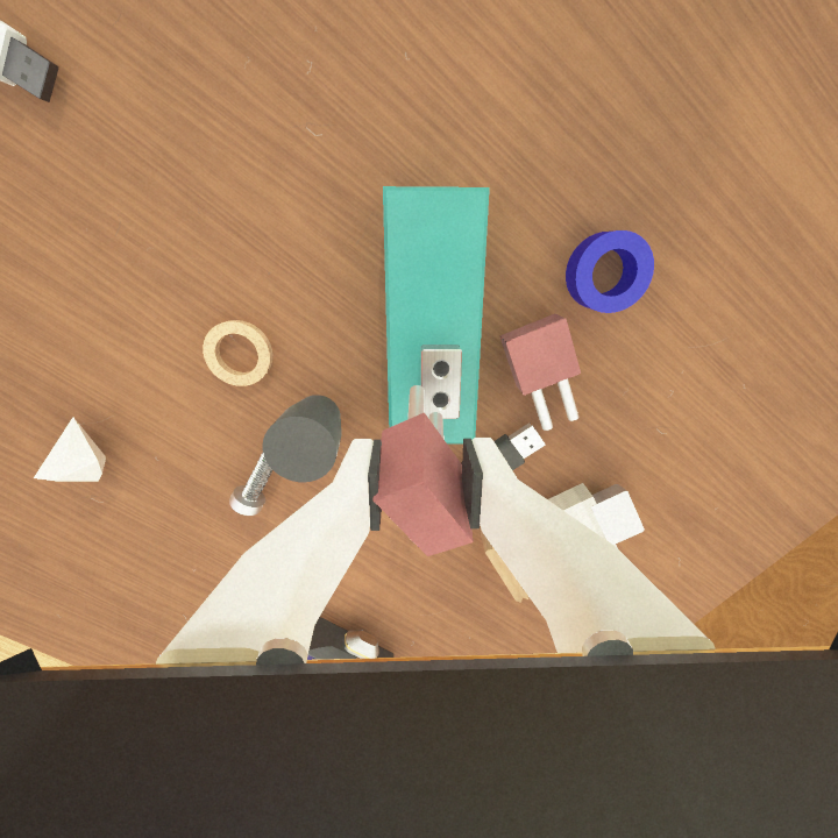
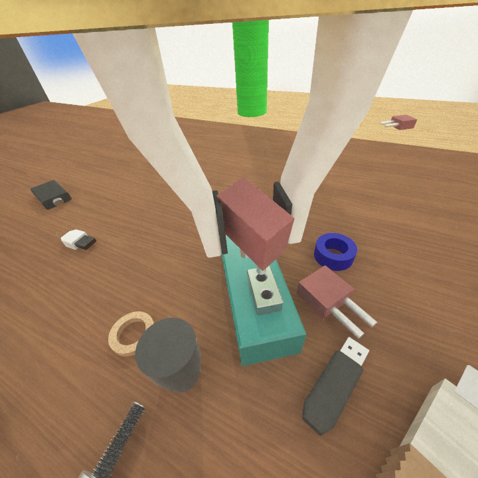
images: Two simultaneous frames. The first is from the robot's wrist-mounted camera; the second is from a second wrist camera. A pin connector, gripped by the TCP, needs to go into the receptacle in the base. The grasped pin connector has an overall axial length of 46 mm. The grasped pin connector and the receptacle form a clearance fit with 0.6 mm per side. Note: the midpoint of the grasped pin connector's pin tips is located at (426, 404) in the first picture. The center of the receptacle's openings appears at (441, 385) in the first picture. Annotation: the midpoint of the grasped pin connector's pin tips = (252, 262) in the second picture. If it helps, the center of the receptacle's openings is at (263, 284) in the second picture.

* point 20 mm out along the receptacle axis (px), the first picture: (445, 404)
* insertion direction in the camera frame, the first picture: [-0.03, -0.38, 0.93]
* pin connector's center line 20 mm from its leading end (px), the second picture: (253, 243)
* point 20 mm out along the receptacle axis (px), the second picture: (264, 261)
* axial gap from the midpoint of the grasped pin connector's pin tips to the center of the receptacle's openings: 20.9 mm
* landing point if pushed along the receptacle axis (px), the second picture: (253, 286)
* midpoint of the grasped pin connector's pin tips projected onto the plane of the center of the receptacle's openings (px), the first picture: (424, 385)

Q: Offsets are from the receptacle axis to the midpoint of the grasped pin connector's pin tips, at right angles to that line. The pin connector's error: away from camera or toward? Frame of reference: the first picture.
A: Toward the camera.

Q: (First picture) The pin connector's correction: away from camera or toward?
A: Away from the camera.

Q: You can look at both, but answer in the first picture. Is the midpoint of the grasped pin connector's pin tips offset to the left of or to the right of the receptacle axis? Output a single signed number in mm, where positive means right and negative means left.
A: -5.9

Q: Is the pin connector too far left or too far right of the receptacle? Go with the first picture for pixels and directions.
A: left

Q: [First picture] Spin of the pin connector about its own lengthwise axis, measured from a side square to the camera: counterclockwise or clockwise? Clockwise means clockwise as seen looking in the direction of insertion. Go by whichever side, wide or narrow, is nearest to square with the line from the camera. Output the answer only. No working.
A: counterclockwise

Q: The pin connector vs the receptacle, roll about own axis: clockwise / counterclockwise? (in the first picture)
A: counterclockwise

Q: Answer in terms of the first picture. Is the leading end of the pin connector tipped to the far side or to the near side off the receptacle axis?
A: near side

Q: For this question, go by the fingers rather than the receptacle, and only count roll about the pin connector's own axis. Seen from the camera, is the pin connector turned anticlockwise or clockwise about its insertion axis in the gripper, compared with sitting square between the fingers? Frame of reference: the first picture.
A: Anticlockwise

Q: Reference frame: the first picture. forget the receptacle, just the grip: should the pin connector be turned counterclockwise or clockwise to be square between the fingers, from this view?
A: clockwise

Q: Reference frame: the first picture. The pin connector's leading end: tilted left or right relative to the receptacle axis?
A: right

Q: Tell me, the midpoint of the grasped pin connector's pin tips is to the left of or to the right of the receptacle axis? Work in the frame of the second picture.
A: left
